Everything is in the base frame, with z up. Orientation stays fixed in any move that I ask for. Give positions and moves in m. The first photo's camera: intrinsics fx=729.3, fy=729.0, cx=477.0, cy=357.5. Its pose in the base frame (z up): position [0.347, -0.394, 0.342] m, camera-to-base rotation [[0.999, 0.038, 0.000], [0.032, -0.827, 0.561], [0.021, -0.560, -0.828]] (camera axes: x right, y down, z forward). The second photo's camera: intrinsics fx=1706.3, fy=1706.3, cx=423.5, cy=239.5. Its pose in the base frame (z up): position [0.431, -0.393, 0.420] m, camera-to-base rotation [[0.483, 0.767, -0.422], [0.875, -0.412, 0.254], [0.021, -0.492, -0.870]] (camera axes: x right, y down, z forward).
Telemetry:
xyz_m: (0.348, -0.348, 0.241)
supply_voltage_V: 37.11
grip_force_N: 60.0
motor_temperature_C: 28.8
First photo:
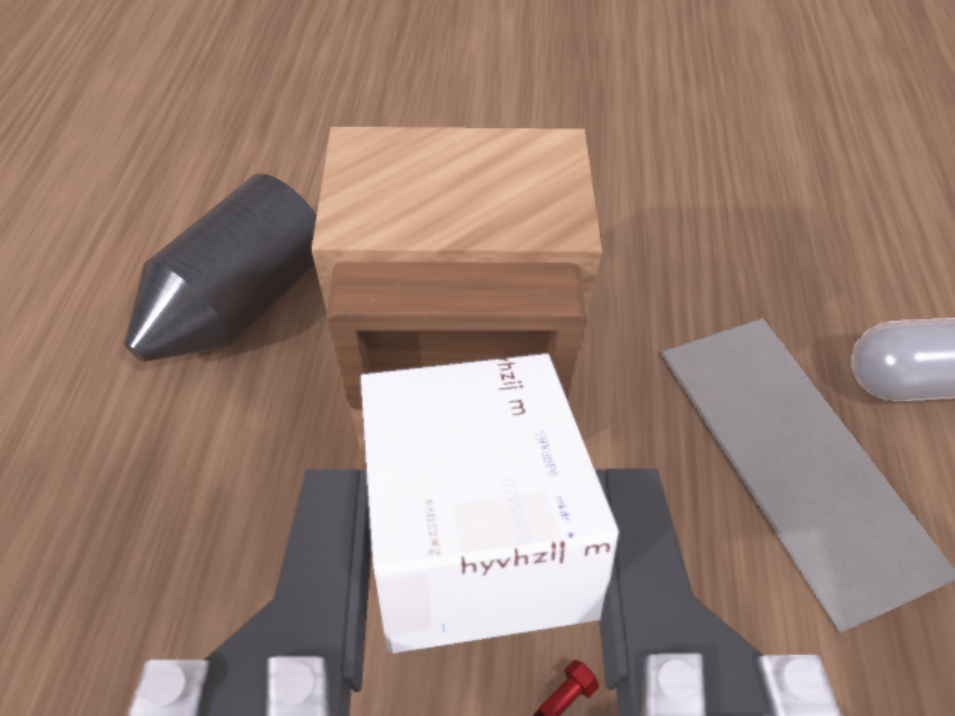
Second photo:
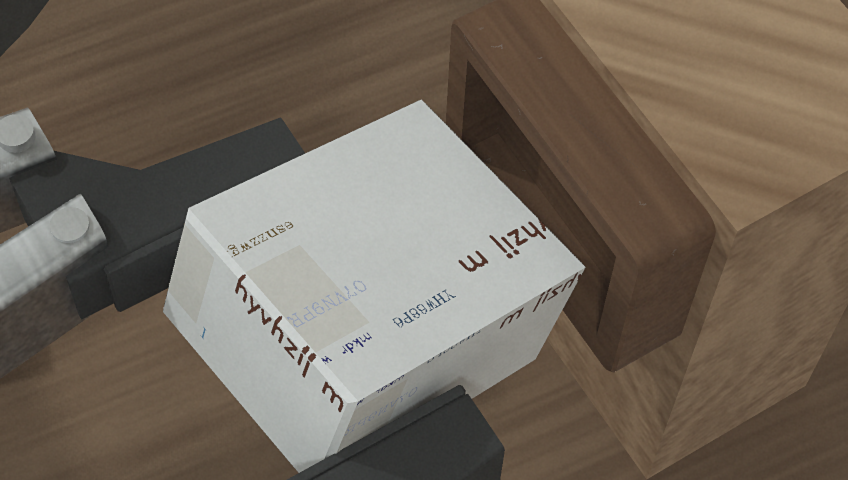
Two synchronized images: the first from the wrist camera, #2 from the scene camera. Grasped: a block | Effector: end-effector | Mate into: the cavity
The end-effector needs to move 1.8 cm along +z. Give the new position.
(0.348, -0.348, 0.259)
